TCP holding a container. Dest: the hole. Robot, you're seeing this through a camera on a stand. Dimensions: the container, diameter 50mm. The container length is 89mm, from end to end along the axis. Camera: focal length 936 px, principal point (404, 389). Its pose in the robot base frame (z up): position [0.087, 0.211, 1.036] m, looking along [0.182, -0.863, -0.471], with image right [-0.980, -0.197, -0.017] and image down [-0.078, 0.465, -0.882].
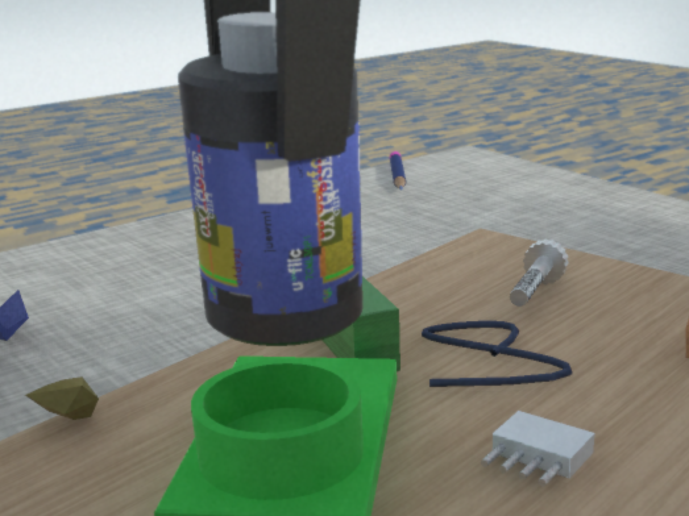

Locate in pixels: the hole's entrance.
(276, 395)
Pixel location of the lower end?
(285, 313)
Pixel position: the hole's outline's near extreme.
(279, 432)
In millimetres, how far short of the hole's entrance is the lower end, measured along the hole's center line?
39.1 mm
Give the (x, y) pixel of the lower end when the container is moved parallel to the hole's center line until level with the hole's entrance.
(294, 419)
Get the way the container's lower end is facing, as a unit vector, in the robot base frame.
[0.02, -0.02, -1.00]
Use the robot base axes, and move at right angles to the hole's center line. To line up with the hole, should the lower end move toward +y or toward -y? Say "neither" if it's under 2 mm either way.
-y
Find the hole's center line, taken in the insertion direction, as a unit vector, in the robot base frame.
[0.00, 0.00, -1.00]
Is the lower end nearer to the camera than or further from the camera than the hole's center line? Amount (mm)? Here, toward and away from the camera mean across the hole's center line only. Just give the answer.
Nearer, 18.1 mm
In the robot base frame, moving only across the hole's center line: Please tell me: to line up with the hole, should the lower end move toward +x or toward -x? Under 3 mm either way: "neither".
+x
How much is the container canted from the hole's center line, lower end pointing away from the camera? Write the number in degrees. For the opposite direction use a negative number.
2
